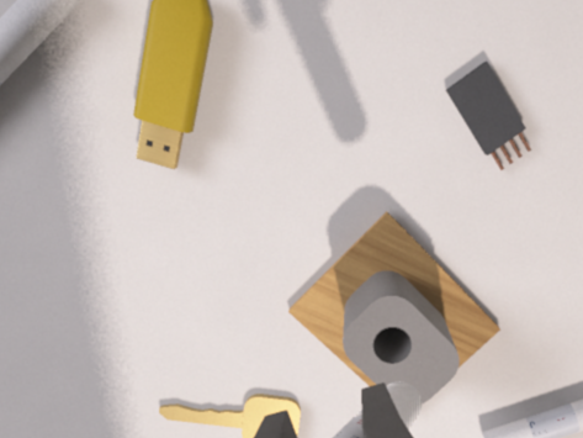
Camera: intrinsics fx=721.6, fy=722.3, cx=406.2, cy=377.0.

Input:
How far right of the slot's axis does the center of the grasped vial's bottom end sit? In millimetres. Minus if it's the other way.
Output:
0.0

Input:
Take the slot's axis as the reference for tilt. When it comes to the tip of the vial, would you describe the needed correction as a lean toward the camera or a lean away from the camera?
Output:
Toward

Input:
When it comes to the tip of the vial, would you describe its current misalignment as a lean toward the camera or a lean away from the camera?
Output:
Away

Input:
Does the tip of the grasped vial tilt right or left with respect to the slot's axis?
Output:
Right

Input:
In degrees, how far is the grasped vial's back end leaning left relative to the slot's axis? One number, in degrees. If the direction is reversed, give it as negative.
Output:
13
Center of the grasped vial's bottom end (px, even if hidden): [400, 402]
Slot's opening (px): [392, 345]
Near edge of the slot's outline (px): [389, 327]
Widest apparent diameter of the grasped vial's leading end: 40 px
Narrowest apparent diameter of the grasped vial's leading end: 38 px
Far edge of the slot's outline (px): [395, 363]
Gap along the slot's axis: 44.1 mm
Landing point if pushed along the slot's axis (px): [392, 345]
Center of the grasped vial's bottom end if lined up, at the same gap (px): [400, 402]
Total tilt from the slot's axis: 18°
